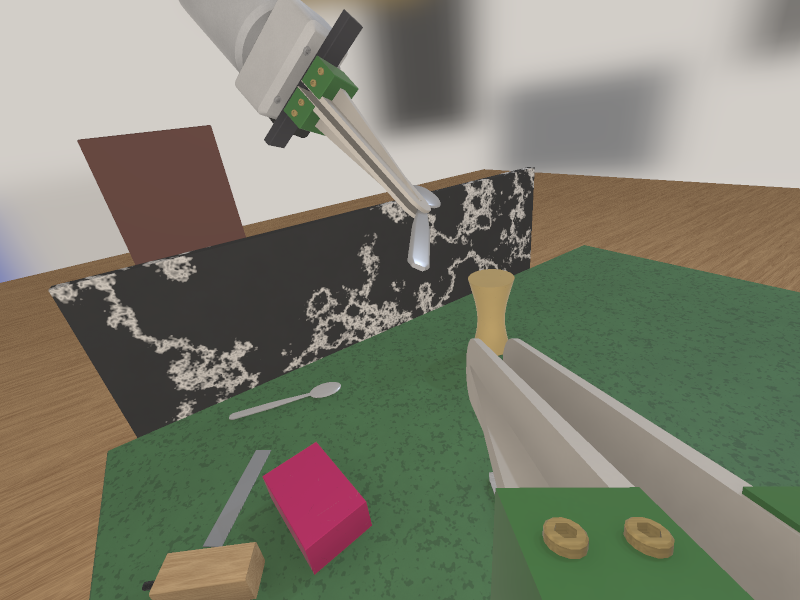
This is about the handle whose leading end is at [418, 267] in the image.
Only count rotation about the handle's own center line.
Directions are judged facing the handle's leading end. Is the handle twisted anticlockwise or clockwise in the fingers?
Anticlockwise

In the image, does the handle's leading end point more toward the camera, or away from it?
Toward

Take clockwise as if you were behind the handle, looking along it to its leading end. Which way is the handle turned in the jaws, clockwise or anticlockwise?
Clockwise

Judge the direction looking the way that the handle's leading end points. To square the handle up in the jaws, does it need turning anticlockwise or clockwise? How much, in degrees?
18 degrees anticlockwise
